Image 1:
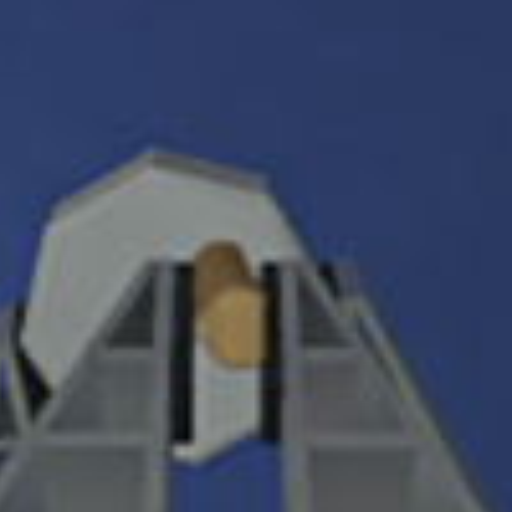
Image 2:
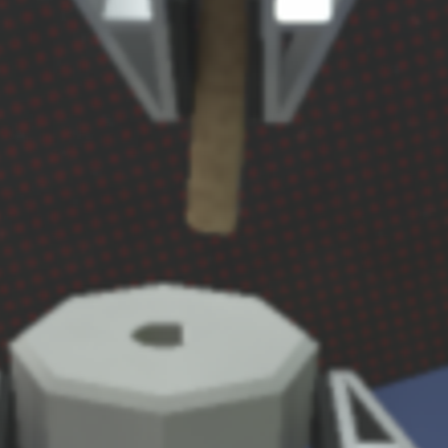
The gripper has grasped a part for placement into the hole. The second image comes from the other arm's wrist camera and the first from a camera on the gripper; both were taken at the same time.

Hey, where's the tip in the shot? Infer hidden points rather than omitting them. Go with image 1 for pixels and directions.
(221, 273)
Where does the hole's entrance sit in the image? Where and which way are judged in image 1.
(173, 322)
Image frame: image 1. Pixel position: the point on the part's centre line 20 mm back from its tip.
(232, 304)
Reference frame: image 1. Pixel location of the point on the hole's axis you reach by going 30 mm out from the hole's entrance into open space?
(170, 395)
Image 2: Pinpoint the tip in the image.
(217, 226)
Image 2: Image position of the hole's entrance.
(164, 334)
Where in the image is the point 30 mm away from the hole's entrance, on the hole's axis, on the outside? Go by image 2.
(164, 104)
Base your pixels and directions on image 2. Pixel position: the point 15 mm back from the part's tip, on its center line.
(225, 112)
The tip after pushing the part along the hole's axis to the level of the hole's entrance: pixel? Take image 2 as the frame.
(215, 310)
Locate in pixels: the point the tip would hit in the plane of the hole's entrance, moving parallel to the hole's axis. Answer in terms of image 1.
(219, 250)
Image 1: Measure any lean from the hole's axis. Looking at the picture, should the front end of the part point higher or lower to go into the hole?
higher
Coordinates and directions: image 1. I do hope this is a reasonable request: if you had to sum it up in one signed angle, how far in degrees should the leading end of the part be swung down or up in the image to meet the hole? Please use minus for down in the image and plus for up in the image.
+4.0°
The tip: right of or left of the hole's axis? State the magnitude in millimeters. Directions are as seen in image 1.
6.0 mm right
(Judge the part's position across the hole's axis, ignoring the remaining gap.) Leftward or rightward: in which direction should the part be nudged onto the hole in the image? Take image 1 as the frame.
Leftward
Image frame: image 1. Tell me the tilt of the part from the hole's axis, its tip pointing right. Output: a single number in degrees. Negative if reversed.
-2.4
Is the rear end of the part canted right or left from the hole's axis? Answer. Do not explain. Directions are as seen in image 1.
right
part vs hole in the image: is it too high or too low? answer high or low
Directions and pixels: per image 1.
high
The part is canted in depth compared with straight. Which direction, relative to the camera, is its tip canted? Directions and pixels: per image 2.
Toward the camera
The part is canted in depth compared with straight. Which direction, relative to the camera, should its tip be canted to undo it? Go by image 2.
Away from the camera
